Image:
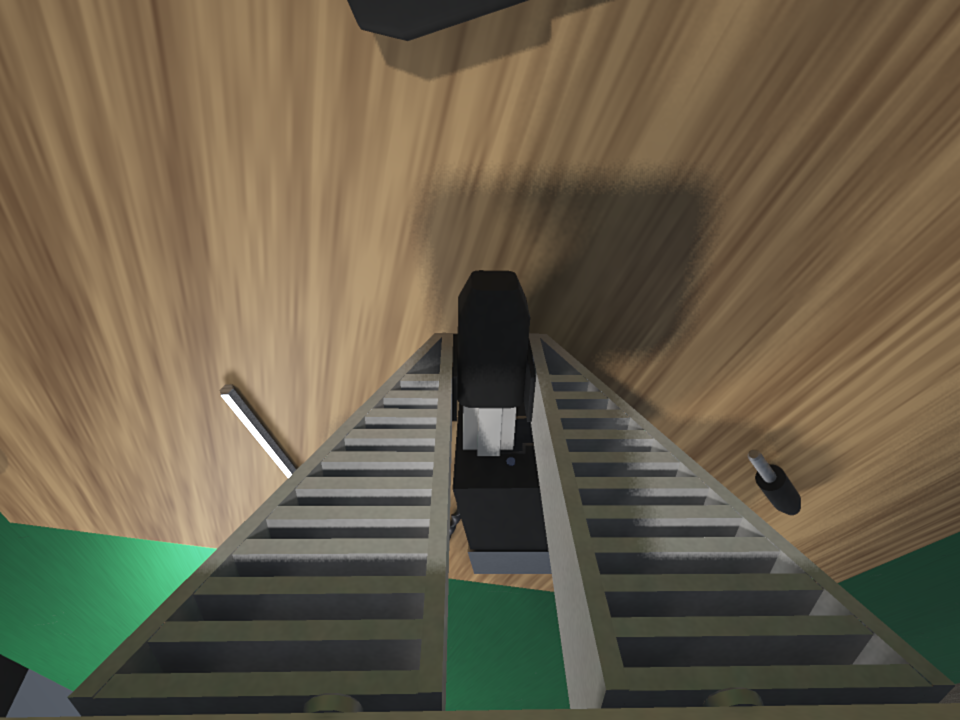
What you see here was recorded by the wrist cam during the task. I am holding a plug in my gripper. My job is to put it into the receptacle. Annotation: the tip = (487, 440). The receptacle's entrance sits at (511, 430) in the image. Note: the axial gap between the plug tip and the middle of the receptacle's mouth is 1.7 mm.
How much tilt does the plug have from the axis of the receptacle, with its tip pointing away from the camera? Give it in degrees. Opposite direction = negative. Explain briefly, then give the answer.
If it were straight, the plug would be seen about 32° from end-on
It's seen about 49° from end-on
Its back end leans 49 - 32 = 17° away from the camera, so its tip points towards the camera
Answer: -17

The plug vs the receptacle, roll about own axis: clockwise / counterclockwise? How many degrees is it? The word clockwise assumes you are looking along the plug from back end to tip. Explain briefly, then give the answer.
Across its tip, its midline runs from (463, 440) to (511, 440)
Matched to the receptacle, that would run from (463, 439) to (511, 442)
So it's rolled about 4° counterclockwise
Answer: 4 degrees counterclockwise

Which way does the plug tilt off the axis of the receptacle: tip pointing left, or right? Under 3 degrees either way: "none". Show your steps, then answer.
Tip at (487, 440)
30 mm back along its center line: (492, 331)
If it were straight, that would be at (474, 360)
The difference has a component of 21.4 px right
At about 4.95 px/mm, that's 21.4 / 4.95 = 4.3 mm
Its back end leans asin(4.3 / 30) = 8° that way, so its tip points left
Answer: Left

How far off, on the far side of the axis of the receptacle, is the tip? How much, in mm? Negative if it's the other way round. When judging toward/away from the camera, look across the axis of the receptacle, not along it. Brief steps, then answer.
Tip at (487, 440), receptacle at (511, 430)
Gap along the axis ≈ 1.7 mm
Pushed straight in, it lands at (488, 444)
Its miss has a component of 10.8 px towards the camera
Scale that way ≈ 3.54 px/mm
Offset = 10.8 / 3.54 = 3.1 mm
Answer: -3.1
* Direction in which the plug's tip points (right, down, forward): [-0.03, 0.83, 0.56]
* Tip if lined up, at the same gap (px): (510, 426)
